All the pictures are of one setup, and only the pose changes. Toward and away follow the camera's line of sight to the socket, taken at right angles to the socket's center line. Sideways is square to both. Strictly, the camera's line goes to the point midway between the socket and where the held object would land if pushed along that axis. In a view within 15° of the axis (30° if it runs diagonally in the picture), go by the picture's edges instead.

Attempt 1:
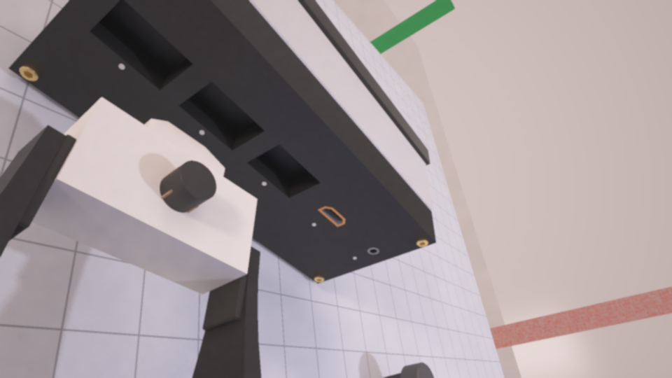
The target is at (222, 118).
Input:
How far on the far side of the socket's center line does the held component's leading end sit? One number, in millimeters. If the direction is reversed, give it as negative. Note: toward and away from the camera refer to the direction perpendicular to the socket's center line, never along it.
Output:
-6.9
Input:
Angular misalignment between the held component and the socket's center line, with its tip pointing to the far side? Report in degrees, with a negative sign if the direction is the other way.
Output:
-0.4
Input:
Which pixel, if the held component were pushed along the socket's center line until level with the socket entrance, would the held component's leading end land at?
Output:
(198, 93)

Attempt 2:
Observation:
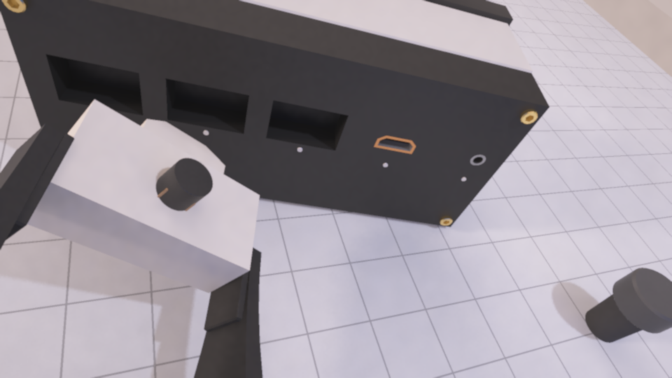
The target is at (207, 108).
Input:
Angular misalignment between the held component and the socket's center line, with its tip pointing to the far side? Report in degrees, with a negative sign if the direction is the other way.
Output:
0.0
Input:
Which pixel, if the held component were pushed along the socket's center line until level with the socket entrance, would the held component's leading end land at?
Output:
(190, 104)

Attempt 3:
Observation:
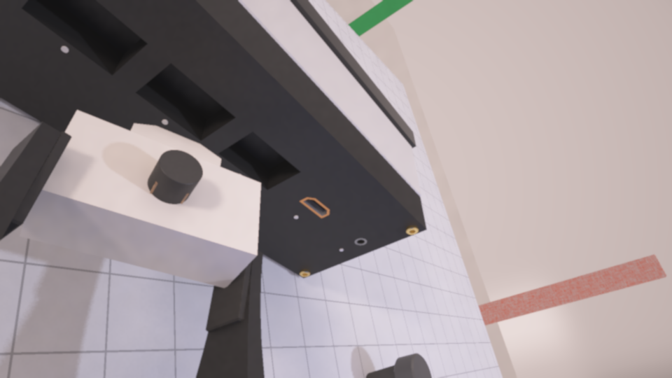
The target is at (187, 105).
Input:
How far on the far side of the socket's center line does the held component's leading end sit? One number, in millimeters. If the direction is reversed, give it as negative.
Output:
4.2
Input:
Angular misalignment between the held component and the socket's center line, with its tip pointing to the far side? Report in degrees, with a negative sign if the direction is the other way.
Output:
3.6
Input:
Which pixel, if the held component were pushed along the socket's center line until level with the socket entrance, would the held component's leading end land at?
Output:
(183, 113)

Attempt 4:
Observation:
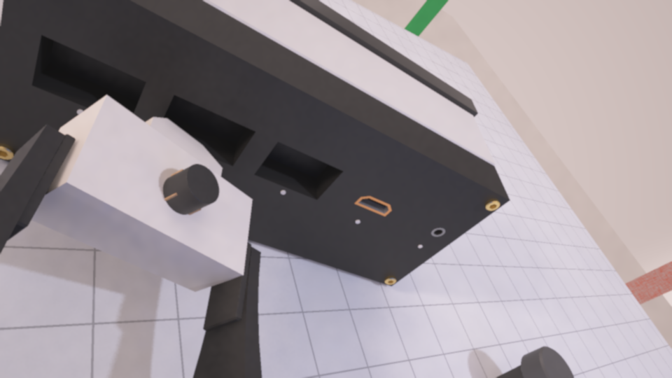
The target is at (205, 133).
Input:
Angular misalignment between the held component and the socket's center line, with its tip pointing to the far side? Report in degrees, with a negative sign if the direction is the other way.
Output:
-6.2
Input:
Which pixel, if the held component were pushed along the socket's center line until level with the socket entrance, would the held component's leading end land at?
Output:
(178, 128)

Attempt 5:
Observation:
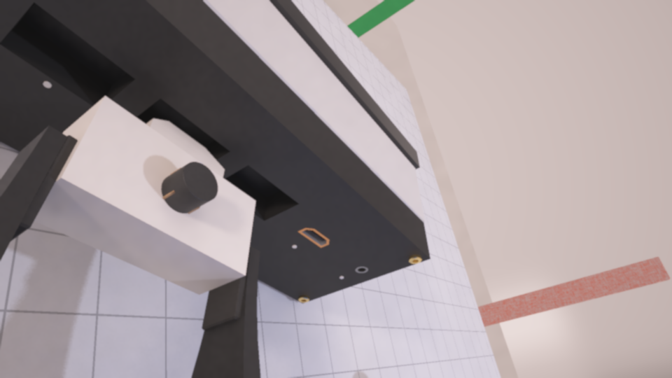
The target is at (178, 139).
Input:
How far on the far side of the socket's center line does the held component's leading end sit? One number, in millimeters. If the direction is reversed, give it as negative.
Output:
0.0
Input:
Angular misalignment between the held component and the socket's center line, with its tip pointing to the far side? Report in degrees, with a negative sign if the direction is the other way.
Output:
0.0
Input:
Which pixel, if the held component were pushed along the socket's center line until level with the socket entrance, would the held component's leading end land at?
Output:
(178, 139)

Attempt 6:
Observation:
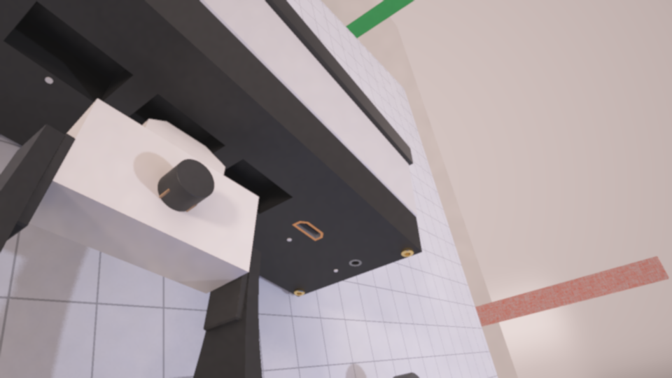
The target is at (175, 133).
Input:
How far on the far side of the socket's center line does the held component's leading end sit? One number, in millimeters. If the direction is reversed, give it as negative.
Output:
-3.3
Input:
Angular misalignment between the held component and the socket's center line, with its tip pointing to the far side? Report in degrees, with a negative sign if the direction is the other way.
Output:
0.0
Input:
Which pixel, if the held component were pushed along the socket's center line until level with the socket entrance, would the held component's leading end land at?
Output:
(182, 129)

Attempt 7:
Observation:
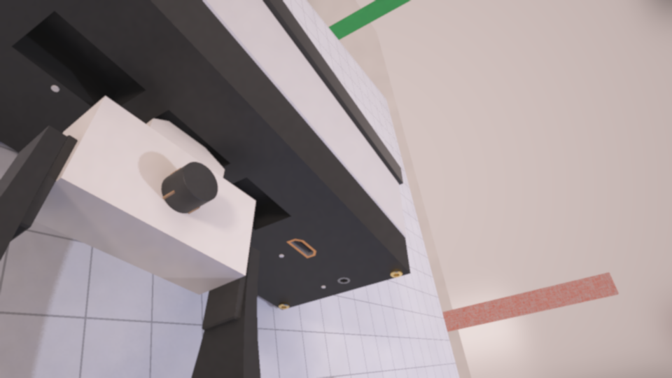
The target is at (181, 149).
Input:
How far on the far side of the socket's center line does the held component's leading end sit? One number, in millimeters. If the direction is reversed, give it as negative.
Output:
-3.4
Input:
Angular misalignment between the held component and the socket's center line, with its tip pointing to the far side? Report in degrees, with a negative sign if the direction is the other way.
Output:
0.0
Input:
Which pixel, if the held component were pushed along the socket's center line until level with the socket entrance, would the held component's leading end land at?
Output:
(178, 141)

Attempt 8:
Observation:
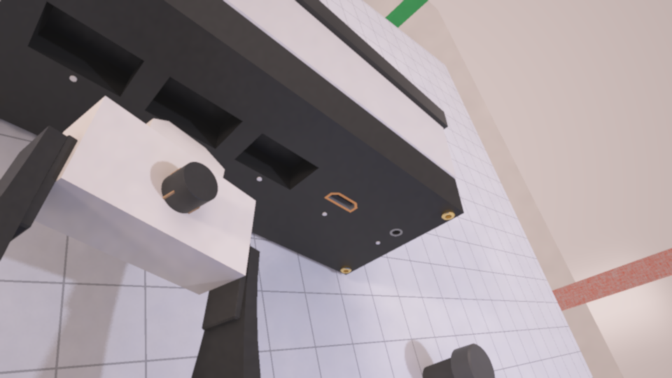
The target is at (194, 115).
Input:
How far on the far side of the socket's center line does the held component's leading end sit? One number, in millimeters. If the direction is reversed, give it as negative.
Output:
-0.5
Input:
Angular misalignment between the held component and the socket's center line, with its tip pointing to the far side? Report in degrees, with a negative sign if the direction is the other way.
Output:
0.0
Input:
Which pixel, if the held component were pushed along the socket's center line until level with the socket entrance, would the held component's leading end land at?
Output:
(187, 112)
